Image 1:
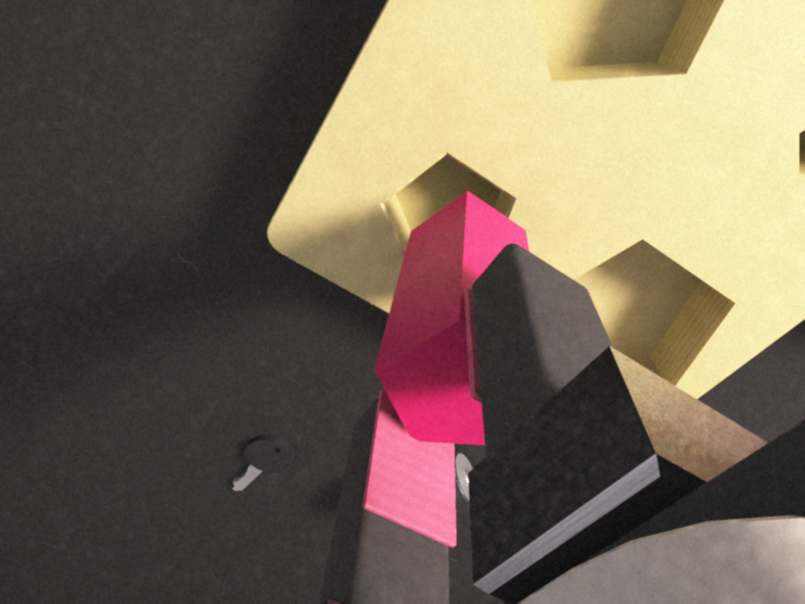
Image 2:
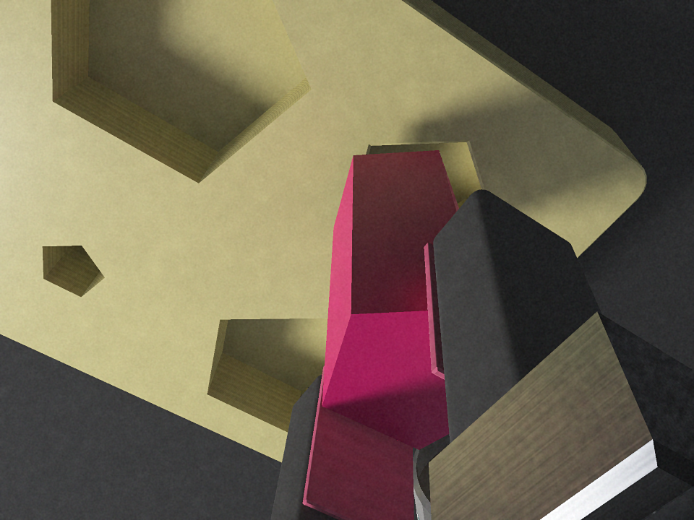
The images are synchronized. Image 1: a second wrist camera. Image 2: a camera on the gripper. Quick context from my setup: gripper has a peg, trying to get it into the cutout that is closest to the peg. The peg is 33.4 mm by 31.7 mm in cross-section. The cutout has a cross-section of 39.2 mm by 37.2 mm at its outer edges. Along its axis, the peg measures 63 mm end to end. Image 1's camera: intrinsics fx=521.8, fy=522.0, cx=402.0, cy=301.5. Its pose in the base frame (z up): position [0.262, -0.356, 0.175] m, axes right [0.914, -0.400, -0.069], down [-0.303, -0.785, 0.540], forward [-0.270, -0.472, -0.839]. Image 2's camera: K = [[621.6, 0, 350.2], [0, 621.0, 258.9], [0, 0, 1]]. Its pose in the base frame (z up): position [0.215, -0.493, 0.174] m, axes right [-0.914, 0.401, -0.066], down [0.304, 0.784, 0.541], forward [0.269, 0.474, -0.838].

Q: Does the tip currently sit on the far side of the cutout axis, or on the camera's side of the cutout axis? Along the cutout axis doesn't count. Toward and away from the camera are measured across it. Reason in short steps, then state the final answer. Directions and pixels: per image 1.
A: Image 1: tip at (467, 247), cutout at (447, 221)
Image 2: tip at (397, 205), cutout at (419, 203)
Let g be the gap along the axis, d the offset away from image 1's camera, and s the offset to the right in image 1
s ≈ 5.5 mm
In image 1 it looks 7.8 mm out along the axis: 0.41 g + 0.91 d - 0.04 s = 7.8
In image 2 it looks 0.1 mm out along the axis: 0.46 g - 0.89 d - 0.01 s = 0.1
Solving: g = 9.3 mm, d = 4.6 mm
Final answer: far side
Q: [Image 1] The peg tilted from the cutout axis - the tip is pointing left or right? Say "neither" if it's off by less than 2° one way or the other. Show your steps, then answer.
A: Tip at (467, 247)
50 mm back along its center line: (462, 352)
If it were straight, that would be at (475, 351)
The difference has a component of 13.5 px left
At about 4.63 px/mm, that's 13.5 / 4.63 = 2.9 mm
Its tail end leans asin(2.9 / 50) = 3° that way, so its tip points right
Final answer: right
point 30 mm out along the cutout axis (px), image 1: (448, 268)
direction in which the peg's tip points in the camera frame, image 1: [0.13, -0.54, 0.83]
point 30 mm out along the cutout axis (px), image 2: (422, 264)
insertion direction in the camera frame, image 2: [0.07, -0.54, 0.84]
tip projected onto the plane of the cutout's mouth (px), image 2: (397, 188)
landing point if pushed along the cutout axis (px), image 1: (466, 234)
